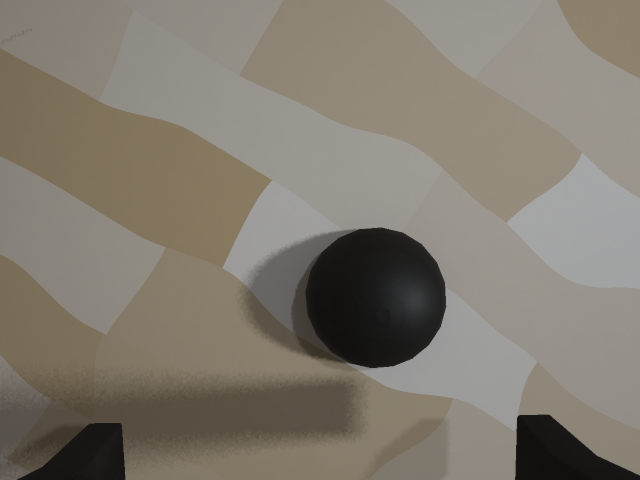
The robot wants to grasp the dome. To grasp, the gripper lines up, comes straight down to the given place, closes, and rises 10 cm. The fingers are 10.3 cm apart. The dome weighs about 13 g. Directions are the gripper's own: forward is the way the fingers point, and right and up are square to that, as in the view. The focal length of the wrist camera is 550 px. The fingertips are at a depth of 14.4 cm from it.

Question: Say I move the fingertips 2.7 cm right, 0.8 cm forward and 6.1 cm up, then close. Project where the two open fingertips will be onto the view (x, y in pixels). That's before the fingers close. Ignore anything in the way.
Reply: [223, 221] and [613, 214]

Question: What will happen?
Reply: The fingers miss it, and close on air.

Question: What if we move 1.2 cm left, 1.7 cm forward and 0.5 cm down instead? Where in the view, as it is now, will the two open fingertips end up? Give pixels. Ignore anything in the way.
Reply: [102, 442] and [453, 435]

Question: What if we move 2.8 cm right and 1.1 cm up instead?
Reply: [230, 414] and [625, 406]

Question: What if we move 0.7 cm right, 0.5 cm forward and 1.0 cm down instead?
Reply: [157, 479] and [532, 472]
